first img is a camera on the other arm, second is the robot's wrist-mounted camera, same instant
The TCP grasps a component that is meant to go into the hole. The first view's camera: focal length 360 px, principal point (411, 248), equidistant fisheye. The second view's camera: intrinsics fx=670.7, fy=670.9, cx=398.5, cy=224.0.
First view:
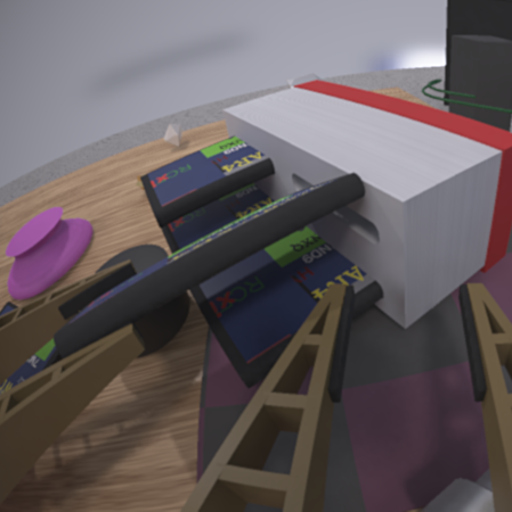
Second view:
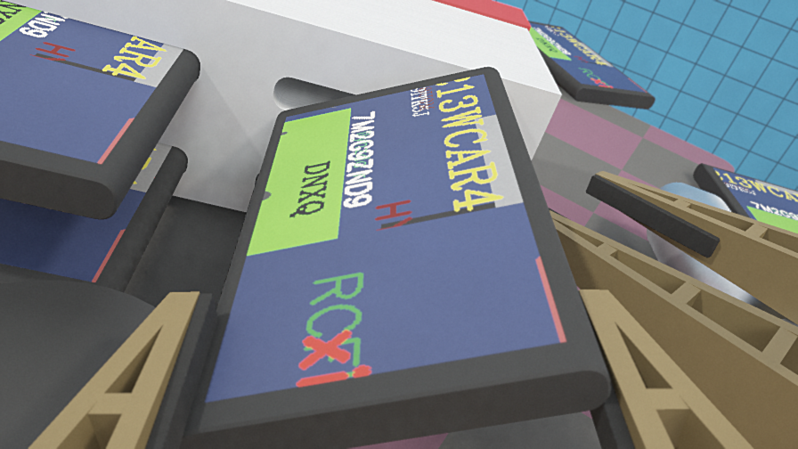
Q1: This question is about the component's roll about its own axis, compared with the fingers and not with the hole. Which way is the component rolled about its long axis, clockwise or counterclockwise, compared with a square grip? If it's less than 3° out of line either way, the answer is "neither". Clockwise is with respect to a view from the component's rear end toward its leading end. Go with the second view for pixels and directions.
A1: Counterclockwise
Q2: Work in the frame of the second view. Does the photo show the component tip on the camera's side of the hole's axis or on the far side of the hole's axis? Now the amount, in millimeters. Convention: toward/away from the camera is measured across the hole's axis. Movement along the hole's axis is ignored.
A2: 5.0 mm to the camera's side
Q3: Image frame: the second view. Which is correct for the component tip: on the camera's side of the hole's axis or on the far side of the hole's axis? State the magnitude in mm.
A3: 5.0 mm to the camera's side
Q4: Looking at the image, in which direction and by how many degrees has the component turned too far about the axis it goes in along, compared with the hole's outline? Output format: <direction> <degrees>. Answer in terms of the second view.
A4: counterclockwise 29.2
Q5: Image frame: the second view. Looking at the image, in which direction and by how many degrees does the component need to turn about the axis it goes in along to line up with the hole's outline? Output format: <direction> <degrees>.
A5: clockwise 29.2
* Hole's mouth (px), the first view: (329, 204)
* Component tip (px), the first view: (324, 193)
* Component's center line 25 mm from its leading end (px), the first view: (268, 220)
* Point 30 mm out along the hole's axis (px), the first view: (263, 237)
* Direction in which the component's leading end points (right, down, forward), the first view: [0.70, -0.45, 0.55]
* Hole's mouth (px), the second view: (386, 119)
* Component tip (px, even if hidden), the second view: (387, 103)
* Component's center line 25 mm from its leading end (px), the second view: (387, 148)
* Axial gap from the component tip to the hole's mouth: 0.7 mm
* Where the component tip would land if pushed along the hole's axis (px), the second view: (387, 102)
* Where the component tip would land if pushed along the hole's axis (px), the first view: (326, 192)
